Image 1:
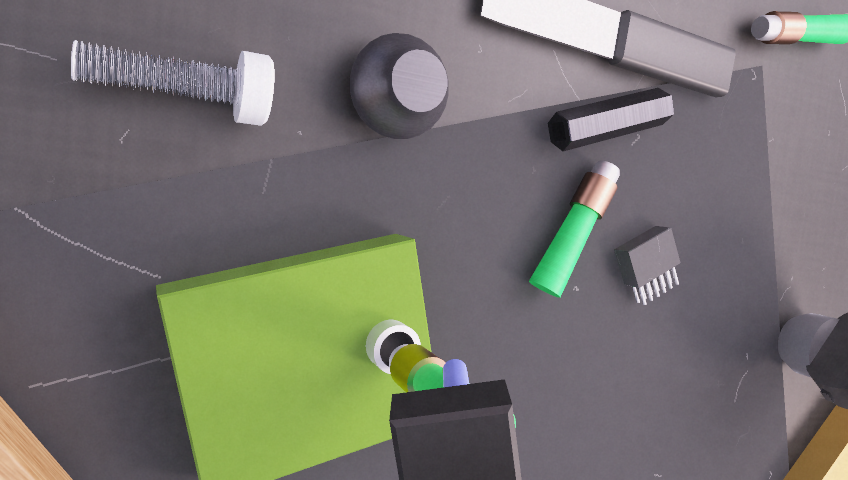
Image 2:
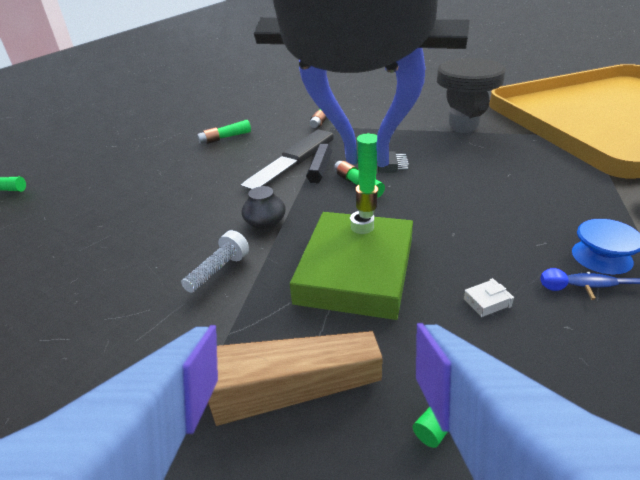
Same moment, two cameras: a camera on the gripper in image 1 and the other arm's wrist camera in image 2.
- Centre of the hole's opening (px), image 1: (397, 349)
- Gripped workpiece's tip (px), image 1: (402, 359)
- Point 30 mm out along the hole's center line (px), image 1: (442, 382)
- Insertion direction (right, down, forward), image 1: [-0.41, -0.11, 0.91]
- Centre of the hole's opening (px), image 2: (362, 217)
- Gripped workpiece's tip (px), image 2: (366, 214)
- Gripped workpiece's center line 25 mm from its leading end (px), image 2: (367, 179)
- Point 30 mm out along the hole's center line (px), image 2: (362, 174)
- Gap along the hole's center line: 2.1 mm
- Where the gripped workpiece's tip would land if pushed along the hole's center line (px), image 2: (366, 217)
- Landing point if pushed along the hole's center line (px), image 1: (400, 357)
